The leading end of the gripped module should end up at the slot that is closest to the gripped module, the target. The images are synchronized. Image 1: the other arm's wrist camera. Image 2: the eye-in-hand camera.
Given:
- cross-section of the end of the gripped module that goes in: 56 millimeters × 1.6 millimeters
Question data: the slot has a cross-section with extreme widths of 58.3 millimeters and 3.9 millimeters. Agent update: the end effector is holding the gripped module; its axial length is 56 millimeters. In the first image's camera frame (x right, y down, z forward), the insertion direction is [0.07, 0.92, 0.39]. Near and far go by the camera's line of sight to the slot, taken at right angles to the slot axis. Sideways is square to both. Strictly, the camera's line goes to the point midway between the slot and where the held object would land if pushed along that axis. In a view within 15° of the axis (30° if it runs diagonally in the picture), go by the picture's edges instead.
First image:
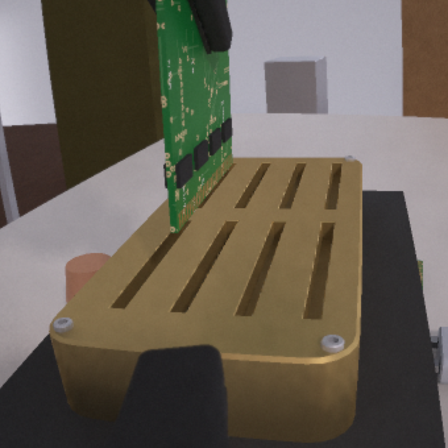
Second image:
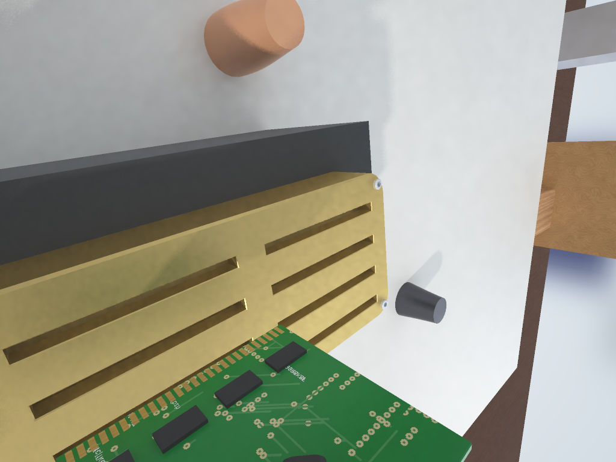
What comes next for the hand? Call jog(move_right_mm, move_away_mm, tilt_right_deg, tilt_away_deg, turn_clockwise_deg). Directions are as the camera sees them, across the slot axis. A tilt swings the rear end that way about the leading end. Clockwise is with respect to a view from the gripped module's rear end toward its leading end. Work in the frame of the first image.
jog(-1.0, -0.7, -2, 1, 0)
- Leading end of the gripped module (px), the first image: (206, 192)
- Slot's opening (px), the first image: (209, 258)
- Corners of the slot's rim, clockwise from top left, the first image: (226, 220), (237, 220), (185, 312), (169, 311)
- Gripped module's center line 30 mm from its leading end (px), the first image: (201, 79)
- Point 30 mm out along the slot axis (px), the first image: (199, 152)
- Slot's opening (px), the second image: (158, 348)
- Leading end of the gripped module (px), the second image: (191, 379)
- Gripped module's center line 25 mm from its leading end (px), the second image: (248, 444)
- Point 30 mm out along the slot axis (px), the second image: (208, 403)
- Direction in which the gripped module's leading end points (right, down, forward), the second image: [-0.68, -0.19, 0.71]
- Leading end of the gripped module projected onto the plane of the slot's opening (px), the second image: (162, 349)
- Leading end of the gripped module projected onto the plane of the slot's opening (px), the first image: (212, 257)
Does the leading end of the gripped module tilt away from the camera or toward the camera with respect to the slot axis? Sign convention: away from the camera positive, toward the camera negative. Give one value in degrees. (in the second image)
-2
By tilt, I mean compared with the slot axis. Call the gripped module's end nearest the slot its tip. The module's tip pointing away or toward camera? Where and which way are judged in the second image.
toward
